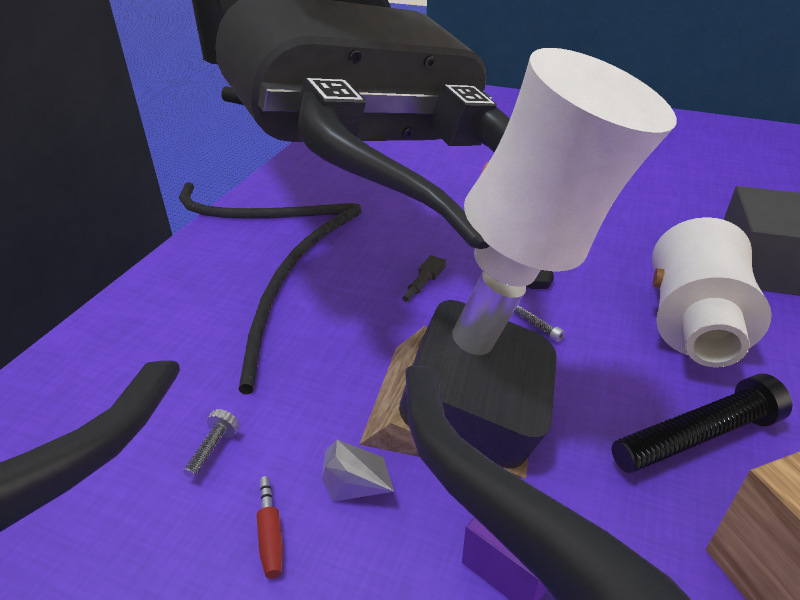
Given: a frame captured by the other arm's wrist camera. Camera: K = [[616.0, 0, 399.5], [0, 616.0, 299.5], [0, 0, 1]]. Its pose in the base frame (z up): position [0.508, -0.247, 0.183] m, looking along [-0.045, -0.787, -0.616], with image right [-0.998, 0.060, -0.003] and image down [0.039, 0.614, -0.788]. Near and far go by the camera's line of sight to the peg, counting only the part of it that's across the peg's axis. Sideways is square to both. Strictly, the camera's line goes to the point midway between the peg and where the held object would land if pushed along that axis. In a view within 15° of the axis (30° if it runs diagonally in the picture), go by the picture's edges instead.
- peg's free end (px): (504, 281)
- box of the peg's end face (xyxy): [482, 265, 526, 297]
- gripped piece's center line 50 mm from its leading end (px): (577, 133)
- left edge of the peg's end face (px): (483, 270)
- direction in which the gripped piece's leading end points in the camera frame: [-0.29, 0.69, 0.67]
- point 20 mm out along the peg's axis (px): (529, 236)
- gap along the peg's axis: 8 mm
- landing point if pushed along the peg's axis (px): (496, 279)
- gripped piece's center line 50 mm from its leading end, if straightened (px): (576, 131)
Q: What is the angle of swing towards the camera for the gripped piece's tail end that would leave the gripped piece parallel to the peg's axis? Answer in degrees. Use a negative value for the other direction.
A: -1
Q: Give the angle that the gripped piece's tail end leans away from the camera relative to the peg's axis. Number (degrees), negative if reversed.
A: -1
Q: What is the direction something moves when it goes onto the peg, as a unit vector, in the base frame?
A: [0.29, -0.09, -0.95]
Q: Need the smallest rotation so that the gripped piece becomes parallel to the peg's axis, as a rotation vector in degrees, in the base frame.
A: [2, 0, 0]
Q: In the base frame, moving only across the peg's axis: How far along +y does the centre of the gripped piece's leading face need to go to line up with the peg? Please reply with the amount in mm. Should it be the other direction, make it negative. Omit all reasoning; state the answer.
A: 0
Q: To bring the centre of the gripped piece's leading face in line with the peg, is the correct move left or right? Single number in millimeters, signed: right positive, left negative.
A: 3
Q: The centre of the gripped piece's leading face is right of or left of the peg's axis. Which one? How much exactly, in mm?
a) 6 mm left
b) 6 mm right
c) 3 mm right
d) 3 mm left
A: d
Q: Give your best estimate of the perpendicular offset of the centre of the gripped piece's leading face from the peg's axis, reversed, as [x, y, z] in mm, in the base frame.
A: [-3.0, -0.3, -0.9]
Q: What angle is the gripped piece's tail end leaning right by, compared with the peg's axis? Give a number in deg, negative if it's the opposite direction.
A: 1
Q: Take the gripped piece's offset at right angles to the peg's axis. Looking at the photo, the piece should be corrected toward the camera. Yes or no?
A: No
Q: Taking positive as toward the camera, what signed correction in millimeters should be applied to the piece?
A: -2 mm
